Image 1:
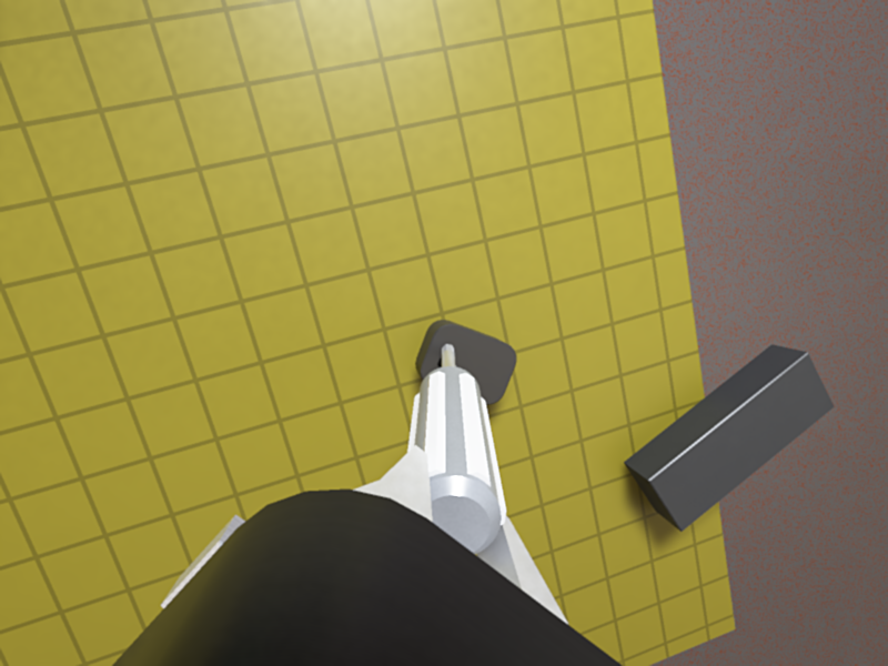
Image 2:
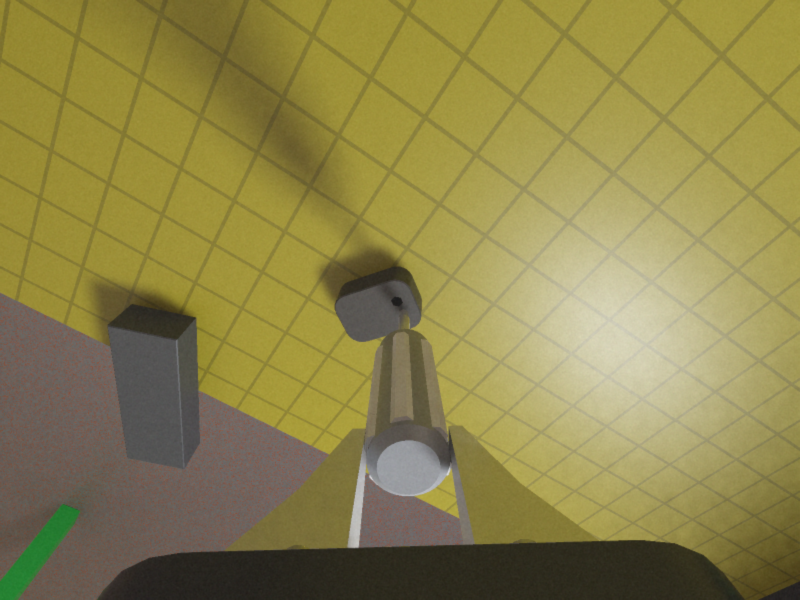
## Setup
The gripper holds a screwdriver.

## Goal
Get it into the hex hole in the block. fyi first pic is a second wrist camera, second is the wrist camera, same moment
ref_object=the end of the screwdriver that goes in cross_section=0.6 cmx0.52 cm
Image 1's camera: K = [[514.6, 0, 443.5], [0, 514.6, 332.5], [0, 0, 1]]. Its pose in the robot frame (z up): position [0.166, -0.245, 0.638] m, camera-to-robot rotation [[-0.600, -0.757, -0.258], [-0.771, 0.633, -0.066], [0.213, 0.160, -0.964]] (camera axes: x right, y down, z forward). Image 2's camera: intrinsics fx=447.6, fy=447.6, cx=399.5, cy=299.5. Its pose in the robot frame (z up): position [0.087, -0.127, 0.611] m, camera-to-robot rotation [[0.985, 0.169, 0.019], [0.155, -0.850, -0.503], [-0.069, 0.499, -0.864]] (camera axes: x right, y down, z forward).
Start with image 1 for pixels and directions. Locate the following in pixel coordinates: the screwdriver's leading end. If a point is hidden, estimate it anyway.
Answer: (448, 349)

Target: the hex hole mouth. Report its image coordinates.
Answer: (443, 363)

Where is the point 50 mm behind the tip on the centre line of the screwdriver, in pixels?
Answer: (449, 389)

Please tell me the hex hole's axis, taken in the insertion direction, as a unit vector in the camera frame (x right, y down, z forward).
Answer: [-0.21, -0.16, 0.96]

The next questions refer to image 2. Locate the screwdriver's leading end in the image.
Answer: (403, 313)

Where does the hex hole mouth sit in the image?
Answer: (396, 301)

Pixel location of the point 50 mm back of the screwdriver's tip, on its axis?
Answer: (404, 349)

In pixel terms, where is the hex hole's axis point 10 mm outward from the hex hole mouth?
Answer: (395, 311)

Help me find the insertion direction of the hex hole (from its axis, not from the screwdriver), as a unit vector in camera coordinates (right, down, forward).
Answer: [0.07, -0.50, 0.86]

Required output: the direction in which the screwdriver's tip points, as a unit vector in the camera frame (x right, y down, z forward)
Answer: [0.00, -0.28, 0.96]

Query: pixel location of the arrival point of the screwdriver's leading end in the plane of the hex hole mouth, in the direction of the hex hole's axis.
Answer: (403, 311)

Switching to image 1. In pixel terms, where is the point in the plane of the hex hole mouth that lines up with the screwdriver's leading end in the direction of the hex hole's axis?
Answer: (447, 348)

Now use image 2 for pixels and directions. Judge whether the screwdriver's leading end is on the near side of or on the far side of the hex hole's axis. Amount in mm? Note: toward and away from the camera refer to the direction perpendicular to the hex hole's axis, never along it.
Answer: far side, 6.0 mm

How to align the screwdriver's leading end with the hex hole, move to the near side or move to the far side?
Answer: near side

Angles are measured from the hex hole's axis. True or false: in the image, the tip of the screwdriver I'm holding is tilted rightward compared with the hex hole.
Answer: False

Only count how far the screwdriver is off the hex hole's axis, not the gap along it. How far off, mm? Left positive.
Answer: -4.6 mm

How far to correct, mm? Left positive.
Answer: 4.6 mm

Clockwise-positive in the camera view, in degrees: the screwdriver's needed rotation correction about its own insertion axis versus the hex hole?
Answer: -19°

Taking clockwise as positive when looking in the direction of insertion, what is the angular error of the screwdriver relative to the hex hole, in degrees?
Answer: 19°

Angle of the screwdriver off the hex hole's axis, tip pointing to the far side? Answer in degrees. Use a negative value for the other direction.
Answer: 14

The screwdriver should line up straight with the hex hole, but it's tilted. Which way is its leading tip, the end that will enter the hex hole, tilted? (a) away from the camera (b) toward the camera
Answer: a
